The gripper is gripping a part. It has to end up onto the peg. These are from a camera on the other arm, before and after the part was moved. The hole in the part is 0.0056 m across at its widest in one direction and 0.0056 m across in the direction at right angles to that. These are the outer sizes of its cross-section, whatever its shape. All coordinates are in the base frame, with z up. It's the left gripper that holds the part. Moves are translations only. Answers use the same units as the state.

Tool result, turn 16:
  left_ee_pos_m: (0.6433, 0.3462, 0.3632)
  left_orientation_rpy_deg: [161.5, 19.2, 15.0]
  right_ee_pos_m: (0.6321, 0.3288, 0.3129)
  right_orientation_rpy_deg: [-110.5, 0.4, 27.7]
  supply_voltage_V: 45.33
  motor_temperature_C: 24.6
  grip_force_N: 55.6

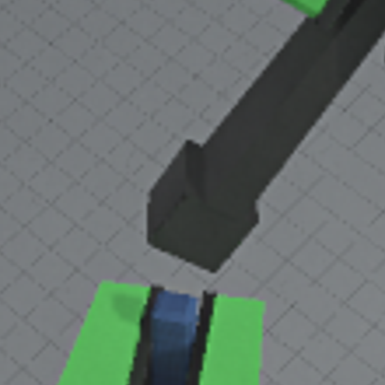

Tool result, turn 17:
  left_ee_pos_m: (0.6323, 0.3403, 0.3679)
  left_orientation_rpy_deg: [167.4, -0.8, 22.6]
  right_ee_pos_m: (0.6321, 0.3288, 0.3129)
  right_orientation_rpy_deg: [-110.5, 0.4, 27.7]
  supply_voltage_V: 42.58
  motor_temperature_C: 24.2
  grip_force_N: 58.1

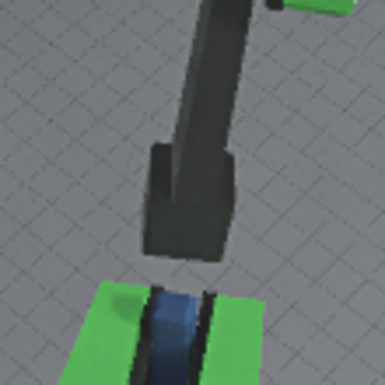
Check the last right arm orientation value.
[-110.5, 0.4, 27.7]
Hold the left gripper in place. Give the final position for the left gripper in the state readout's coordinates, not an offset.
(0.6323, 0.3403, 0.3679)
